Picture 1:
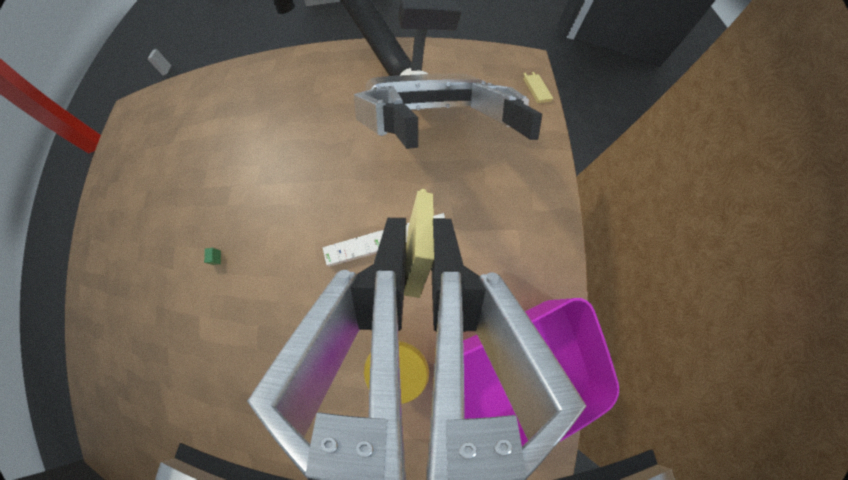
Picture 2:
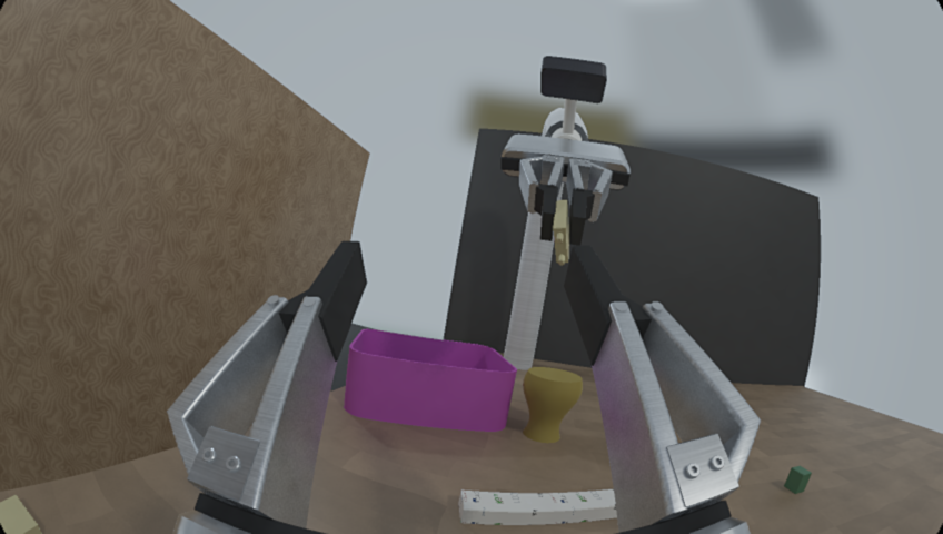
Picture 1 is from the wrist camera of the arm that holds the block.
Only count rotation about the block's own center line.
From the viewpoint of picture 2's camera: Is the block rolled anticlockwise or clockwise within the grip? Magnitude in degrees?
Anticlockwise, 12°

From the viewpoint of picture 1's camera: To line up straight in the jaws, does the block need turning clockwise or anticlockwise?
Anticlockwise

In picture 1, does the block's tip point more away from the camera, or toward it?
Away
